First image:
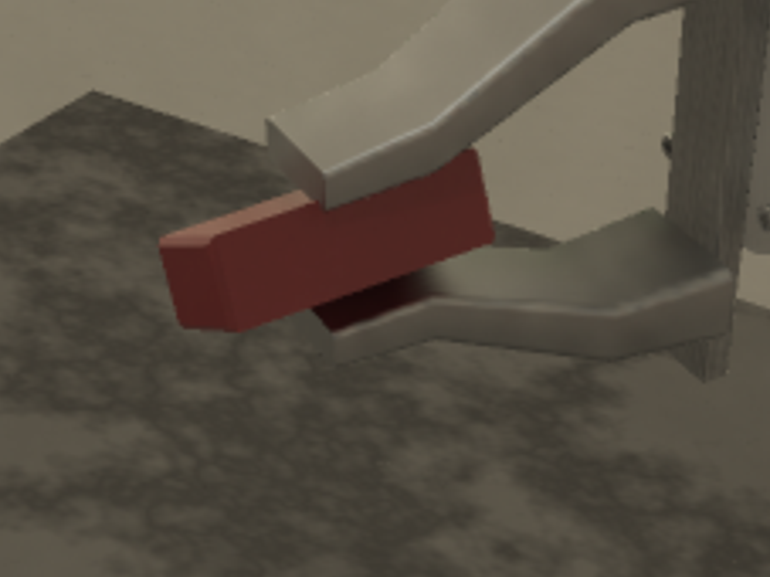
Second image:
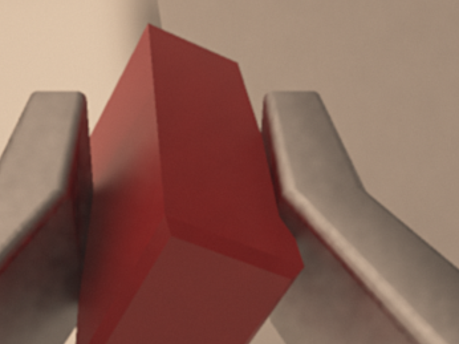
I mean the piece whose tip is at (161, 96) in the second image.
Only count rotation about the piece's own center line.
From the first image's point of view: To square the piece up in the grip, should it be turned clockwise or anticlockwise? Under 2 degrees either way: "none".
Clockwise

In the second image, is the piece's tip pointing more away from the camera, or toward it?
Away

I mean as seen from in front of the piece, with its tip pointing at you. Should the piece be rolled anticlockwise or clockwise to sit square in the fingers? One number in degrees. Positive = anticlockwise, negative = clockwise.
-27
